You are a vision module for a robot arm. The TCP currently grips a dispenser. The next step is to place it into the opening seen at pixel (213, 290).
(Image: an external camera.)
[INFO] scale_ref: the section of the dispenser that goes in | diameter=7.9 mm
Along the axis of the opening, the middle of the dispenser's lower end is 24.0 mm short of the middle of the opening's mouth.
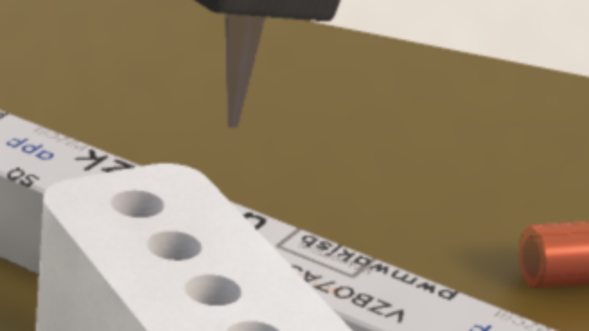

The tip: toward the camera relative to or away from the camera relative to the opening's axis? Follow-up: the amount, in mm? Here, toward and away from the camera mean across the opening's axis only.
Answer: Away, 7.9 mm
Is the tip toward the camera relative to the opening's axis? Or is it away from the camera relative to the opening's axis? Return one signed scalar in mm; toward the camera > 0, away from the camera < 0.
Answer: -7.9
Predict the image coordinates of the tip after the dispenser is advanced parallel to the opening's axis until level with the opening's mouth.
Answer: x=216, y=262
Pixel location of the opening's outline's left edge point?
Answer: x=184, y=286
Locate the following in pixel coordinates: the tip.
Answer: x=232, y=125
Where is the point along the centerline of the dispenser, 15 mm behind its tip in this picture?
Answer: x=243, y=33
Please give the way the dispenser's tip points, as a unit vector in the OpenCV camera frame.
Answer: [-0.03, 0.82, 0.57]
